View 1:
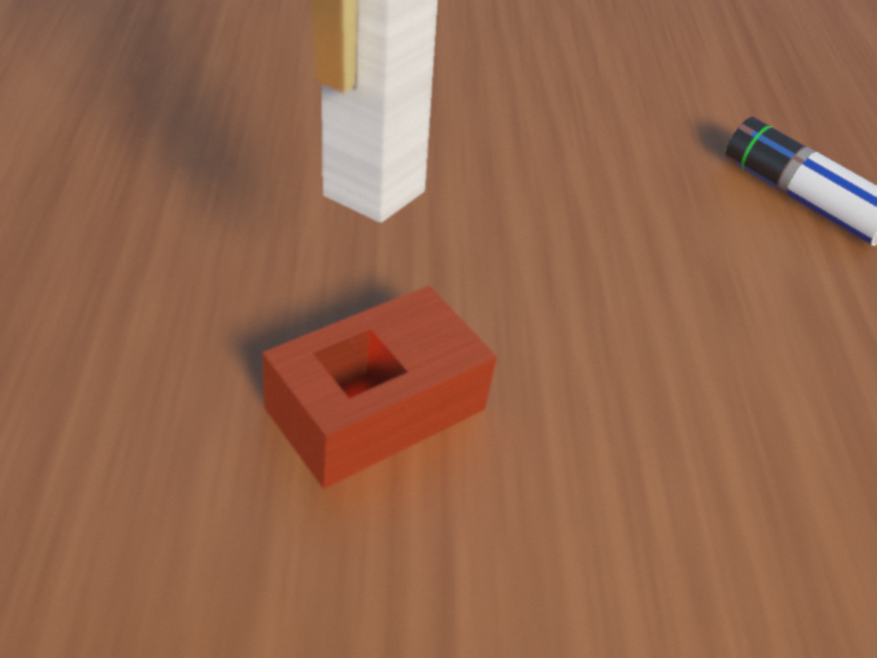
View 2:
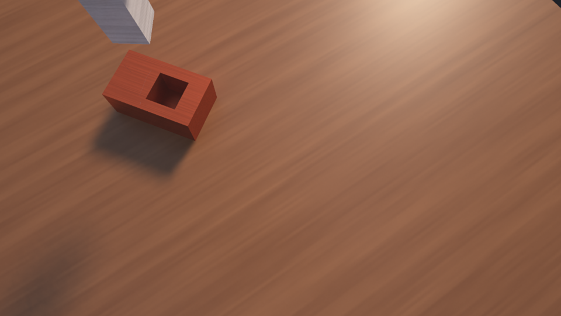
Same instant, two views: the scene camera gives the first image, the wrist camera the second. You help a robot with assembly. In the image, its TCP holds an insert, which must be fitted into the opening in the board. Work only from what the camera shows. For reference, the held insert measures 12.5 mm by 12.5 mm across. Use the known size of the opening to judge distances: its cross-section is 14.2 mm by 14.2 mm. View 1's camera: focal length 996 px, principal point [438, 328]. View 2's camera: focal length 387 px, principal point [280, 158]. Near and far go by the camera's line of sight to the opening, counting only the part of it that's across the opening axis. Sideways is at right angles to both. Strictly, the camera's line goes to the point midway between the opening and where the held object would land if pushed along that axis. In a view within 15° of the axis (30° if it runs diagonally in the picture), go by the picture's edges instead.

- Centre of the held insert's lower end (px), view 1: [374, 192]
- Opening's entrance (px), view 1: [360, 362]
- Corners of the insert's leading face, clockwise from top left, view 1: [323, 194], [368, 165], [424, 190], [380, 222]
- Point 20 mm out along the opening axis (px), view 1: [366, 291]
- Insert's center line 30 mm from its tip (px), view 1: [378, 28]
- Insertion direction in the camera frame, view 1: [-0.11, 0.70, 0.71]
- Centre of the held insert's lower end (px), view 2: [133, 27]
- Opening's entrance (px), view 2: [167, 90]
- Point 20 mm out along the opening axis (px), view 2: [154, 65]
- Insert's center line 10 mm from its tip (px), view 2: [121, 8]
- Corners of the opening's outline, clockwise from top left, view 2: [160, 72], [188, 82], [174, 109], [145, 98]
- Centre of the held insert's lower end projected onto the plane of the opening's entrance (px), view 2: [167, 90]
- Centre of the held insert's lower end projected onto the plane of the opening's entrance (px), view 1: [360, 362]
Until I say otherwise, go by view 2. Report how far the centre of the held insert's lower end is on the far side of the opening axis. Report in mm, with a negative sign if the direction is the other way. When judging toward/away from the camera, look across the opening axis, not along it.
0
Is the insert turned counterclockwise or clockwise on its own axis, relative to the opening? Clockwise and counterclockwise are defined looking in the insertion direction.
Counterclockwise
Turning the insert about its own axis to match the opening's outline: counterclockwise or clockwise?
Clockwise
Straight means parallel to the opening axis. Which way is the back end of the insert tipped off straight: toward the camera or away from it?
The back end is tipped toward the camera.
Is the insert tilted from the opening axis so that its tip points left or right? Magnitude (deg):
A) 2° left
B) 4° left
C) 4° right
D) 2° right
C
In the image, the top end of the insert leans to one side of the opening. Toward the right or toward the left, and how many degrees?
Toward the left, 4°
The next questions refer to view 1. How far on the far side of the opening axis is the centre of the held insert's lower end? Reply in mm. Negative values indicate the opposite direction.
0
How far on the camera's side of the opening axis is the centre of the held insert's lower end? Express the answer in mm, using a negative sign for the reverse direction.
0
